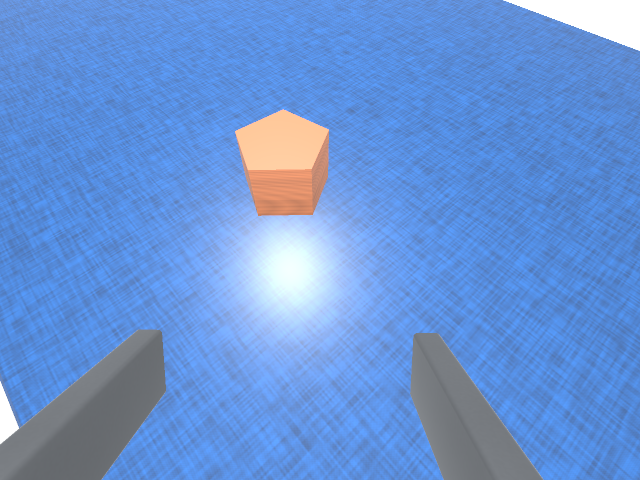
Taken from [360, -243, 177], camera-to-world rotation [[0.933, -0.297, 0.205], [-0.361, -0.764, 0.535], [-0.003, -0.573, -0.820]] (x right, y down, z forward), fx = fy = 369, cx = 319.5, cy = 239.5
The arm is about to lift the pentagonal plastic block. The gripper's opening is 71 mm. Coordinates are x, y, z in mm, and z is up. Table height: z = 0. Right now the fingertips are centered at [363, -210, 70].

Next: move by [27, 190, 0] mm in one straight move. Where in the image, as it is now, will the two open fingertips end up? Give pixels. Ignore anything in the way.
[167, 36] and [290, 36]

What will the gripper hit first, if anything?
Nothing
